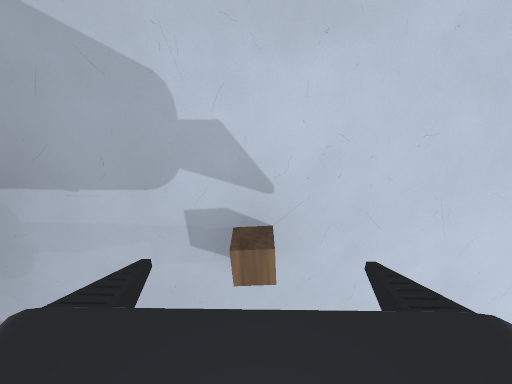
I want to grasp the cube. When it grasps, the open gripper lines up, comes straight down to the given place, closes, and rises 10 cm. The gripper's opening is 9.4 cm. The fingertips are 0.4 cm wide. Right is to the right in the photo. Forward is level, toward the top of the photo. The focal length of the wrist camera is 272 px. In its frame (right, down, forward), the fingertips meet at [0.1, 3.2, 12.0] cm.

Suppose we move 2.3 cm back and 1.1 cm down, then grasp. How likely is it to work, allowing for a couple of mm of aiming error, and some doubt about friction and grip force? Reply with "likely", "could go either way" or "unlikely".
unlikely

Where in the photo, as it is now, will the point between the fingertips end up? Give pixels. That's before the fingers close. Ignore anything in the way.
[257, 286]

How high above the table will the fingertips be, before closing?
2.8 cm
